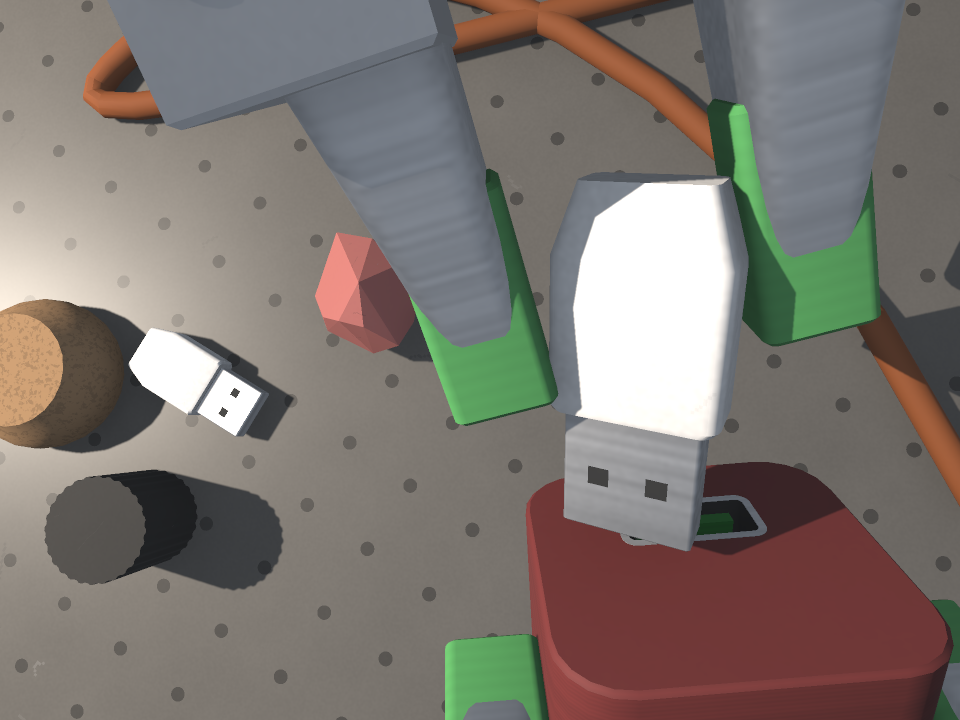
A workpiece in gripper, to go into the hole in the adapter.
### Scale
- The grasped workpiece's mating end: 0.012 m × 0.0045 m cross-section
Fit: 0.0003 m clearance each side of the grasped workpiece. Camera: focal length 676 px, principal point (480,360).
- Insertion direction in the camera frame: [0.07, 0.91, 0.40]
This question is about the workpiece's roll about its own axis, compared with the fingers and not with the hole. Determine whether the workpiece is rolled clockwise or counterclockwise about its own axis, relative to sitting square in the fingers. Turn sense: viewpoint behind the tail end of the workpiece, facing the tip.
Clockwise
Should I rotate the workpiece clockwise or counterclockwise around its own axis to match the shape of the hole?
Counterclockwise
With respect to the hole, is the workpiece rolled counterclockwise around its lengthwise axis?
No
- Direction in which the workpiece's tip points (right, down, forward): [0.03, 0.92, 0.38]
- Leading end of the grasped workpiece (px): (630,522)
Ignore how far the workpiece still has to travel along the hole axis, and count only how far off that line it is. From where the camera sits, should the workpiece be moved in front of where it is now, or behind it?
behind
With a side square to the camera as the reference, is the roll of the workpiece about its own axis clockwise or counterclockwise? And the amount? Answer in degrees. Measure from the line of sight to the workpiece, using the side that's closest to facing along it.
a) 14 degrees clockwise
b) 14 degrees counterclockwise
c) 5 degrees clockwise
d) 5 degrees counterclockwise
a
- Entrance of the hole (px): (687,519)
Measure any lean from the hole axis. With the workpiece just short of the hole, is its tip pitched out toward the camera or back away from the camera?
Out toward the camera
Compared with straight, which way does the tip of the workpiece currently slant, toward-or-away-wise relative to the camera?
Toward the camera
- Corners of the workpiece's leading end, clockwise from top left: (578,495), (699,526), (689,554), (562,519)
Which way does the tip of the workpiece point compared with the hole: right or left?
Left
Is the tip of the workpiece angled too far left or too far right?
Too far left
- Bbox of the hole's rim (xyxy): [618, 499, 760, 541]
